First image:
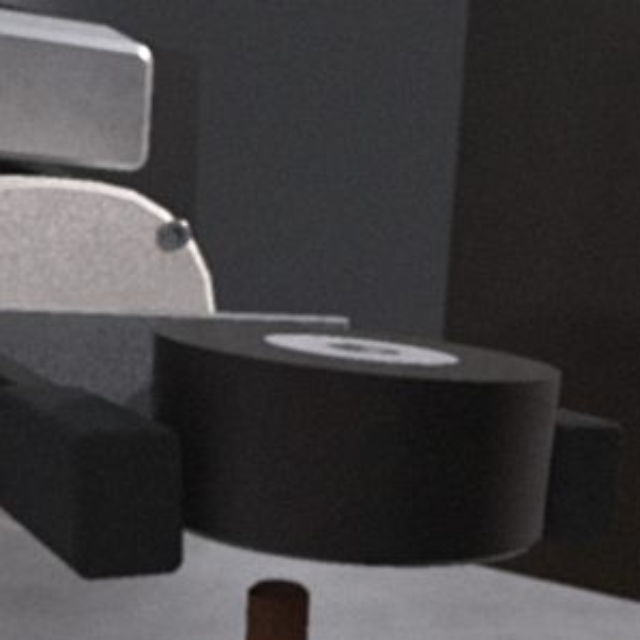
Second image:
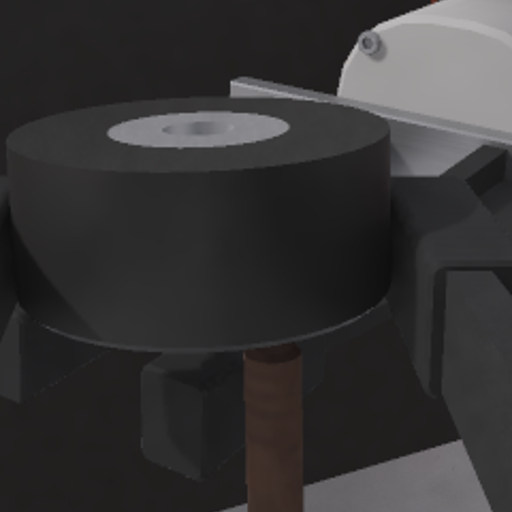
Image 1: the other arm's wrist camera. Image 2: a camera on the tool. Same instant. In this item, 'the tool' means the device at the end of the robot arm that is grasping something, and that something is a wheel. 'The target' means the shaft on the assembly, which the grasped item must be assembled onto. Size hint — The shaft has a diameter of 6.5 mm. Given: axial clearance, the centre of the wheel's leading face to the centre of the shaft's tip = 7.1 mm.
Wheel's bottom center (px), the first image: (349, 517)
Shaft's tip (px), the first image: (279, 584)
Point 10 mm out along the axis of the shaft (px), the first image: (283, 491)
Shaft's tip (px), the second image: (272, 344)
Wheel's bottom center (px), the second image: (204, 285)
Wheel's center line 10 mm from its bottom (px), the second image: (200, 198)
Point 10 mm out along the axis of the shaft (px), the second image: (270, 260)
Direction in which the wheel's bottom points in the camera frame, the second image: [0.03, 0.98, 0.19]
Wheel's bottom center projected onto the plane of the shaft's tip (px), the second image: (206, 345)
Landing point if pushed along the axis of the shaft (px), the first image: (345, 581)
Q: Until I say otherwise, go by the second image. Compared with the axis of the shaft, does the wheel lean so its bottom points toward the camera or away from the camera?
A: Toward
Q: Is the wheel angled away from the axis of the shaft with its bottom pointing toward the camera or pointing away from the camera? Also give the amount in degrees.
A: 2° toward
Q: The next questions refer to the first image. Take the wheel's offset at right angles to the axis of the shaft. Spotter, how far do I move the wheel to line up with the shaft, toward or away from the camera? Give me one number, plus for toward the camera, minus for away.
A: +2.9 mm
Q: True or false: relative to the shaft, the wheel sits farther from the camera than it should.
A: True
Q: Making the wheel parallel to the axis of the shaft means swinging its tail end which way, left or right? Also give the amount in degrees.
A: 1° left
